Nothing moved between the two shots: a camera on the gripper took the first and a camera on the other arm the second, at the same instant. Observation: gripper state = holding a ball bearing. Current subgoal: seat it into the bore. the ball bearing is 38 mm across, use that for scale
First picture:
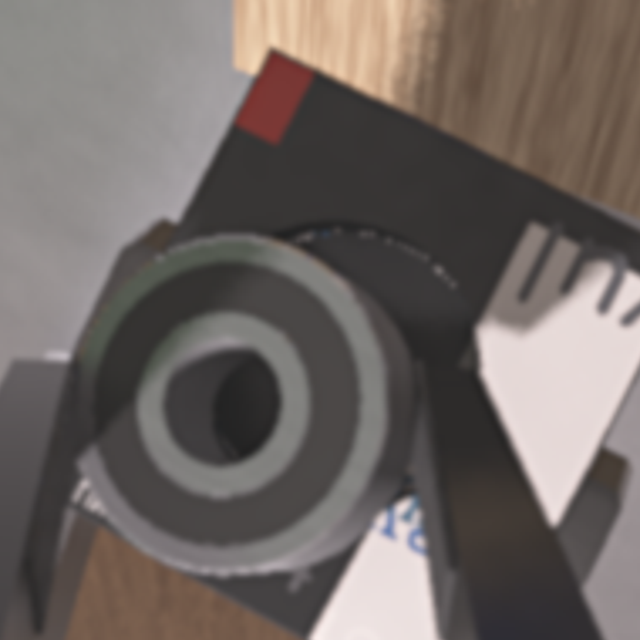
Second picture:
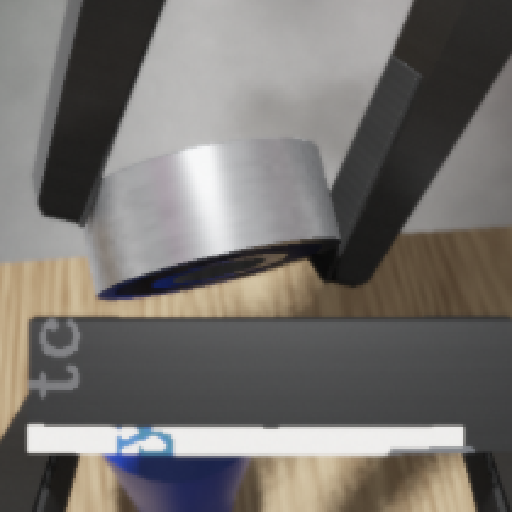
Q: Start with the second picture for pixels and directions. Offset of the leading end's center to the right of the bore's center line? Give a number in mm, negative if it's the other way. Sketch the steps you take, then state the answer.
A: Leading end at [219, 270], bore at [245, 326]
Gap along the axis ≈ 8.1 mm
Pushed straight in, it lands at [219, 324]
Its miss has a component of 26.7 px to the left
Scale that way ≈ 6.47 px/mm
Offset = 26.7 / 6.47 = 4.1 mm
Final answer: -4.1
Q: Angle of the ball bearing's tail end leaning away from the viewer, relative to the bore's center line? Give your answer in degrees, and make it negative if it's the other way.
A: +1
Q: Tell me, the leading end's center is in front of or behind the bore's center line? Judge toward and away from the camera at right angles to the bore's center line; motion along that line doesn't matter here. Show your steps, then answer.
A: Leading end at [219, 270], bore at [245, 326]
Gap along the axis ≈ 8.1 mm
Pushed straight in, it lands at [219, 324]
Its miss has a component of 2.1 px toward the viewer
Scale that way ≈ 0.26 px/mm
Offset = 2.1 / 0.26 = 8.1 mm
Final answer: In front
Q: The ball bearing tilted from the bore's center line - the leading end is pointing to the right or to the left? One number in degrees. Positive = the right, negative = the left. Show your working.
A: Leading end at [219, 270]
10 mm back along its center line: [204, 207]
If it were straight, that would be at [219, 205]
The difference has a component of 14.8 px to the left
At about 6.56 px/mm, that's 14.8 / 6.56 = 2.3 mm
Its tail end leans asin(2.3 / 10) = 13° that way, so its leading end points to the right
Final answer: +13
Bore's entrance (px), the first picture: [331, 370]
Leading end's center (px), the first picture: [266, 414]
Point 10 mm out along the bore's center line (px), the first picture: [323, 370]
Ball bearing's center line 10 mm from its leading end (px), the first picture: [237, 407]
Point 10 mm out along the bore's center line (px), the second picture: [245, 263]
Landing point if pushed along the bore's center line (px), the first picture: [275, 411]
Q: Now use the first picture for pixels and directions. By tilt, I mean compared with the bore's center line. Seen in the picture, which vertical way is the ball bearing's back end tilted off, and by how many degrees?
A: Up, 7°
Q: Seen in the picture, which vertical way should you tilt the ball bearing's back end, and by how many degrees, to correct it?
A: Down, 7°
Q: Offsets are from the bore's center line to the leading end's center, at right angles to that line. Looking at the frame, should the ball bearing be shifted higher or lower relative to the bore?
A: Higher
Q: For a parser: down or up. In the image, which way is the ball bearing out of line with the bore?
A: down
